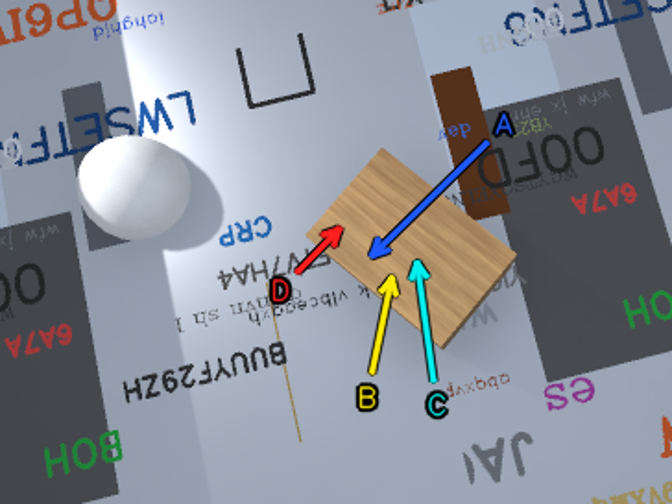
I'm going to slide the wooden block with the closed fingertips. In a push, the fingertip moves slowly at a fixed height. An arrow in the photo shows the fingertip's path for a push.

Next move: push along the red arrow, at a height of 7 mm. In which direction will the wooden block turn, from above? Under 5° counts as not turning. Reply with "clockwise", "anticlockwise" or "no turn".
clockwise
